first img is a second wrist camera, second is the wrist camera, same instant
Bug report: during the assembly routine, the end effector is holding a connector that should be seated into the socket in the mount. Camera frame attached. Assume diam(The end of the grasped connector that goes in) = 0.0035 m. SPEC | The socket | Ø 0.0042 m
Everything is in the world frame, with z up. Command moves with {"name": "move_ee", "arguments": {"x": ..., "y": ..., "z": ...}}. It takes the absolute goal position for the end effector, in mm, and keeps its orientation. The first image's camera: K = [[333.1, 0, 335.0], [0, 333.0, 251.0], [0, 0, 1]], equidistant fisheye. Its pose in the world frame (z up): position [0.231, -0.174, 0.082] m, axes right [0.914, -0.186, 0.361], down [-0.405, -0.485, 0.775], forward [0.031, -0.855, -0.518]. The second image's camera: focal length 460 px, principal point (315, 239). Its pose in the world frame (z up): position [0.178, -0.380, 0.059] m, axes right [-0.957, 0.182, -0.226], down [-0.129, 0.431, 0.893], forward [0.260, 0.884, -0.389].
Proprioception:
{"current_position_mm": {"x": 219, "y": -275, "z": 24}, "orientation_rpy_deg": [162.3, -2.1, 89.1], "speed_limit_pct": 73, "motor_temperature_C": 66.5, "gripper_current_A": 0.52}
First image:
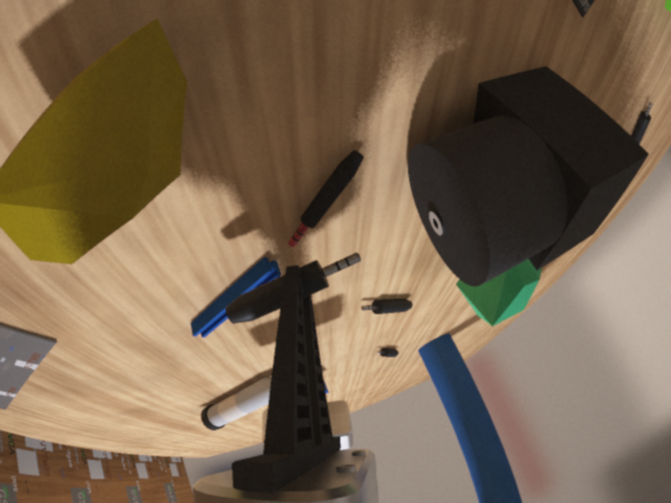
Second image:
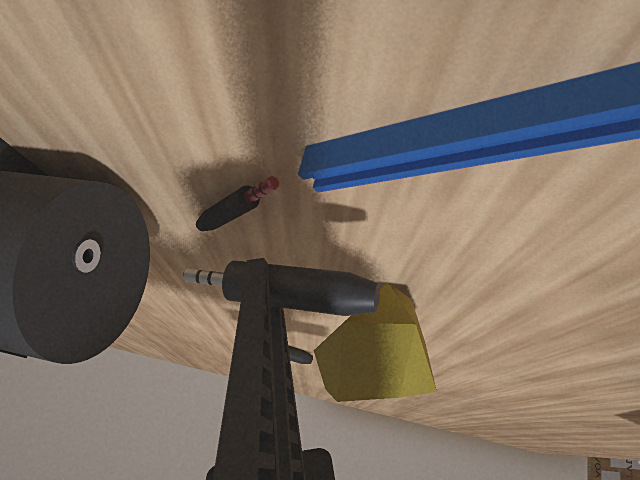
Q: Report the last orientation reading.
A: [162.3, -2.1, 89.1]
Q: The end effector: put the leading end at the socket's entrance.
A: {"name": "move_ee", "arguments": {"x": 249, "y": -277, "z": 24}}
